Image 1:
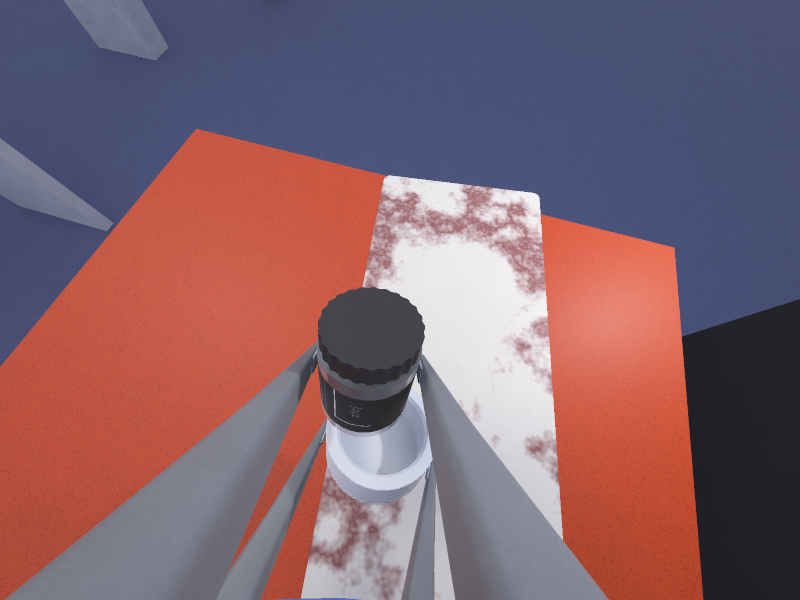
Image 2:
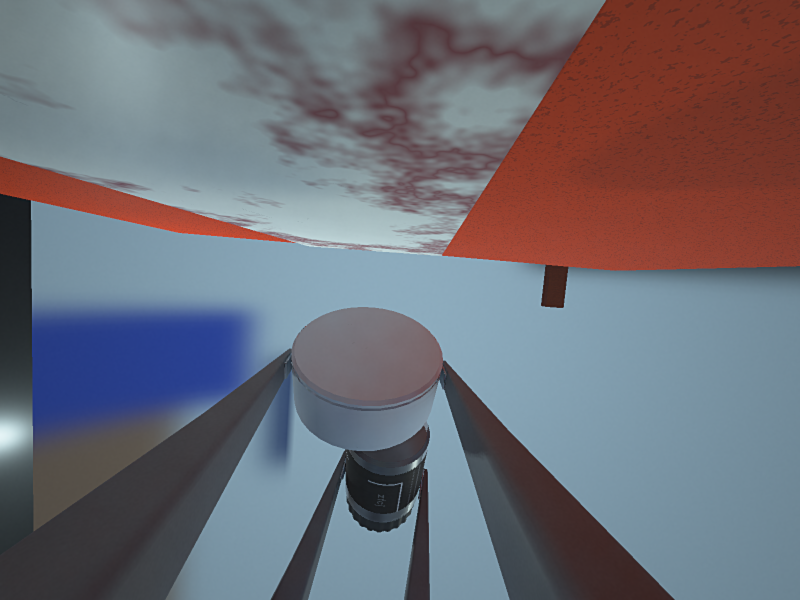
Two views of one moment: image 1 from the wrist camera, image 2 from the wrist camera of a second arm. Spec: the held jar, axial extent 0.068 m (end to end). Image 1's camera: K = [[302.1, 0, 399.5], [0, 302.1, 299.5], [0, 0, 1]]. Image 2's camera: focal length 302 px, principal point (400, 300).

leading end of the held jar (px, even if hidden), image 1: (364, 395)
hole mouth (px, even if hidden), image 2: (365, 388)
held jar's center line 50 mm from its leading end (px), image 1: (370, 347)
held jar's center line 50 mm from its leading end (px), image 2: (382, 478)

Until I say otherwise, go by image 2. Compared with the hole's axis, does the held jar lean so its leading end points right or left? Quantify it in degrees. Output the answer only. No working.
left, 1.2°
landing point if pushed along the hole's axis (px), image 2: (394, 390)
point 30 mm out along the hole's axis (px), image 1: (389, 404)
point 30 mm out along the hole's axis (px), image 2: (362, 424)

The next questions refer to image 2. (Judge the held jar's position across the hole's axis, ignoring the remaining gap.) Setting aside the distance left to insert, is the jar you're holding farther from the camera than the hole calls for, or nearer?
Farther

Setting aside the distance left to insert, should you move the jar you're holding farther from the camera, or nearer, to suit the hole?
Nearer
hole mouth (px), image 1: (383, 426)

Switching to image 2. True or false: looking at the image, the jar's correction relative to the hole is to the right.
False

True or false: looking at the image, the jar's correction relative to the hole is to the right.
False

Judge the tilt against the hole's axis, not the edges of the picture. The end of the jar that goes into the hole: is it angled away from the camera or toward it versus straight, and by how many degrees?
Away from the camera, 3.0°

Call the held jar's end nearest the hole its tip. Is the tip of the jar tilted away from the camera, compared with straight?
Yes
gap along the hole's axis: 30.9 mm
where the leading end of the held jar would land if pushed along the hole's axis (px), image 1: (360, 419)
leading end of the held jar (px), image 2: (389, 426)

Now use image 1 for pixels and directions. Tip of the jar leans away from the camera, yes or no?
Yes

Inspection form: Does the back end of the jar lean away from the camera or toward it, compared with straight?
The back end leans 3.0° toward the camera.
